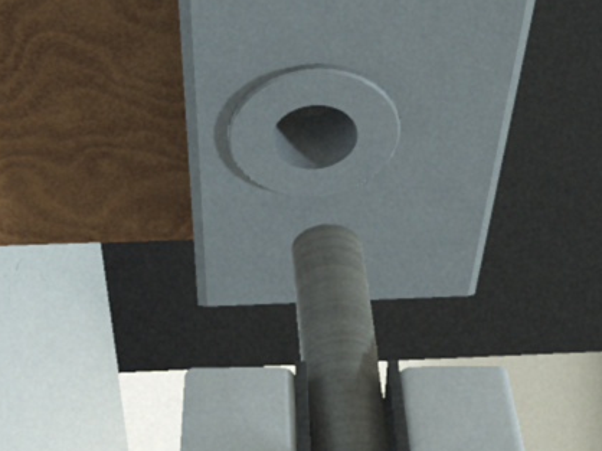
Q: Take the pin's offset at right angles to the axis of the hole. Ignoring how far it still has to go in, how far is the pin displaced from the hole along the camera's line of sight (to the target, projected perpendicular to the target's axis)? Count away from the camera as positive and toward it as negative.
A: +1.1 mm
